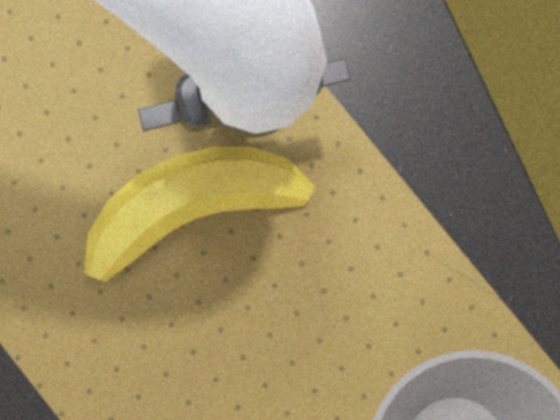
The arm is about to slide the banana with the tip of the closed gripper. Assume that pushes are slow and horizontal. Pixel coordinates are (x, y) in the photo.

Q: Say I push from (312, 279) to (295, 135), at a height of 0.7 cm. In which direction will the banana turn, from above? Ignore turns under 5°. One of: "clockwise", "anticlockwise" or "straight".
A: anticlockwise
